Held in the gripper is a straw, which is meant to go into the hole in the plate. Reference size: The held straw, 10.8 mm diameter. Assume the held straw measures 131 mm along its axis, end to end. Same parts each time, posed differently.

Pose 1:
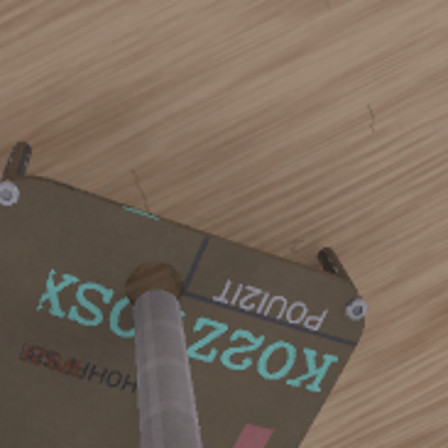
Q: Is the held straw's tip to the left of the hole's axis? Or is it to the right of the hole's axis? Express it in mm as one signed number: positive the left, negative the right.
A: 0.0
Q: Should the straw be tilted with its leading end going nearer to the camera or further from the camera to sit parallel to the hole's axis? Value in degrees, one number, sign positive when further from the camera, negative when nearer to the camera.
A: 0.5
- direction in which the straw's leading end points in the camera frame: [-0.08, -0.31, 0.95]
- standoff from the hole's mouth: 2.0 mm

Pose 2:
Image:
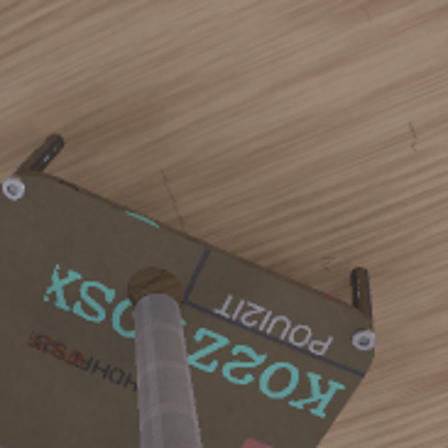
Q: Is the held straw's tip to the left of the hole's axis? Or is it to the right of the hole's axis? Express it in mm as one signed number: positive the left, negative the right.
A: -2.0
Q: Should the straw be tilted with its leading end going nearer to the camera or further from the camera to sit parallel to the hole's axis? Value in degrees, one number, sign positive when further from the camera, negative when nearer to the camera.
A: -6.8
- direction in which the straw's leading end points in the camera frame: [-0.08, -0.30, 0.95]
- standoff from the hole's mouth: 1.5 mm

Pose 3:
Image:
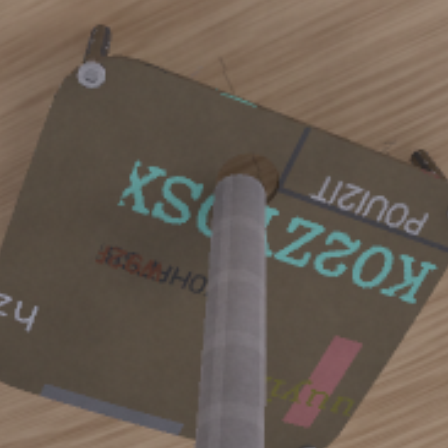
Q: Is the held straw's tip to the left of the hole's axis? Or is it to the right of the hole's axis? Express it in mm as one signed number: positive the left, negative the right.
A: 2.3
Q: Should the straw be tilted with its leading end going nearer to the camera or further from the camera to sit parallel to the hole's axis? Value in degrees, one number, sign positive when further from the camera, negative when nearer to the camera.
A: 10.9
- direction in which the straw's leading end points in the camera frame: [0.08, -0.58, 0.81]
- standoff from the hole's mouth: 1.5 mm

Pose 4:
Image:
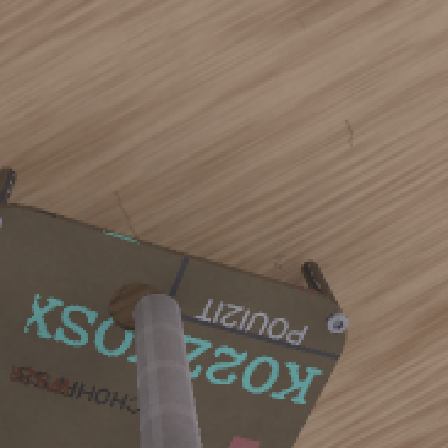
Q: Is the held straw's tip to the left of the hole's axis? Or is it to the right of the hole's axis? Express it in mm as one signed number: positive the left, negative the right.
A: -4.5
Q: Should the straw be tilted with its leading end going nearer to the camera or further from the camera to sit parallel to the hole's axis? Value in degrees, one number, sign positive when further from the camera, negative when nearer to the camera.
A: 0.0
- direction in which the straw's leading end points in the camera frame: [-0.08, -0.30, 0.95]
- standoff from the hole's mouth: 4.4 mm

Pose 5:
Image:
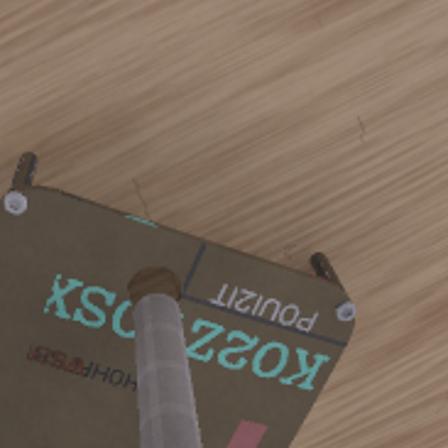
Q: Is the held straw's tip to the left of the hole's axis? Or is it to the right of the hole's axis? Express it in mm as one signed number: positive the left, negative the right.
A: 0.0
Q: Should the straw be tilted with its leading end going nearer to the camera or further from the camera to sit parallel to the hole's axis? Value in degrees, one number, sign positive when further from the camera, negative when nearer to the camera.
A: 0.0
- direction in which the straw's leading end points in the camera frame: [-0.08, -0.30, 0.95]
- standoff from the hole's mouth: 11.4 mm

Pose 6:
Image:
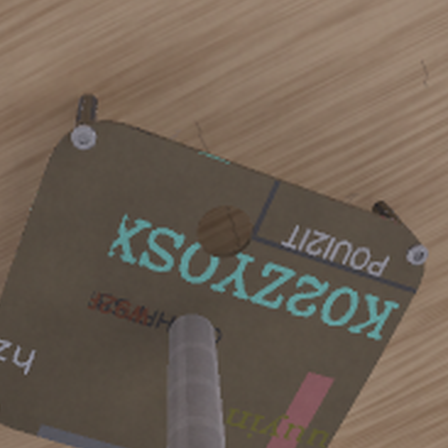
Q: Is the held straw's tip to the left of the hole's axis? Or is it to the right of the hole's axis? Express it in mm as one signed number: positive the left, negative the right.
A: 13.3
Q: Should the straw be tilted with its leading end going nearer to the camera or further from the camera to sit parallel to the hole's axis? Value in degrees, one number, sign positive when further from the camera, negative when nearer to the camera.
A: -4.1
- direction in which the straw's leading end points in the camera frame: [-0.01, -0.24, 0.97]
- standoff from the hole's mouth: 9.2 mm

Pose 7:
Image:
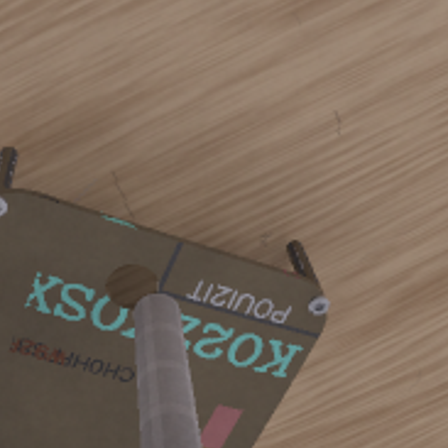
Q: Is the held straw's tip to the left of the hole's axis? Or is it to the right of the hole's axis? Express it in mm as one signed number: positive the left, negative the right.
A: -5.3
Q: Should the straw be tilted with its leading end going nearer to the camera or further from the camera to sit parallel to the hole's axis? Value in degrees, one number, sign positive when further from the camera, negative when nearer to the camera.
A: -5.2
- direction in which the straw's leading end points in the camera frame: [-0.08, -0.30, 0.95]
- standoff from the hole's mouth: 16.9 mm

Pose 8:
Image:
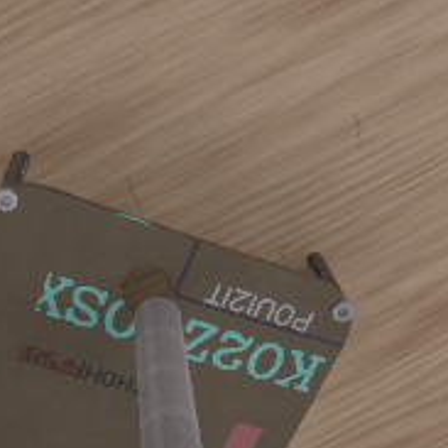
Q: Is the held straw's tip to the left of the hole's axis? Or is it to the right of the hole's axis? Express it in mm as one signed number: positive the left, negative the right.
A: -1.7
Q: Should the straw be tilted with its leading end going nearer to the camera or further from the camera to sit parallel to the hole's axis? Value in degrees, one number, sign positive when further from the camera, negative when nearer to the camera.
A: 0.0
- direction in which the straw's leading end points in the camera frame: [-0.08, -0.29, 0.95]
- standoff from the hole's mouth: 8.7 mm
